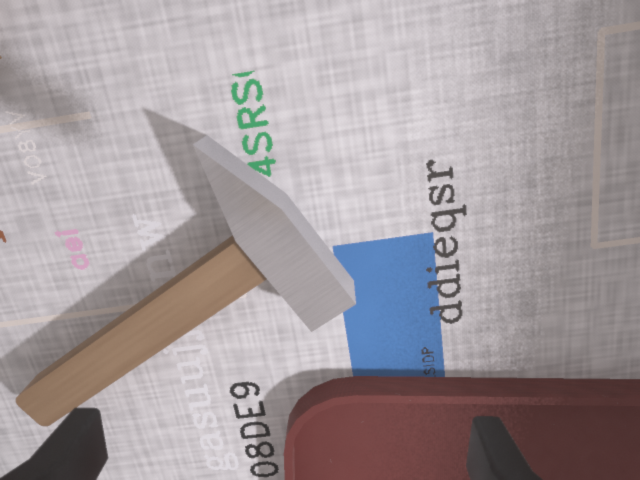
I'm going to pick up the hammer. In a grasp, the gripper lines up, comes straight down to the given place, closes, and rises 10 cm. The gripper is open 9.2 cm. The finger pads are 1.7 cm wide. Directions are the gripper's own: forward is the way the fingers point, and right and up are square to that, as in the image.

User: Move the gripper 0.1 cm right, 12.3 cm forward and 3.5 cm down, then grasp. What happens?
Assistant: A finger hits the hammer on the way in.

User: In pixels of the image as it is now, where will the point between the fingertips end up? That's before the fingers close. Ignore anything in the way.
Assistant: (309, 318)

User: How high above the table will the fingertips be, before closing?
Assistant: 0.7 cm

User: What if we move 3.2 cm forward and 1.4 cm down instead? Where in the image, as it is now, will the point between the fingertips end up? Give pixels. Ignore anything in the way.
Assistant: (294, 401)

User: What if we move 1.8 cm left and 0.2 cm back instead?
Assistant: (211, 442)
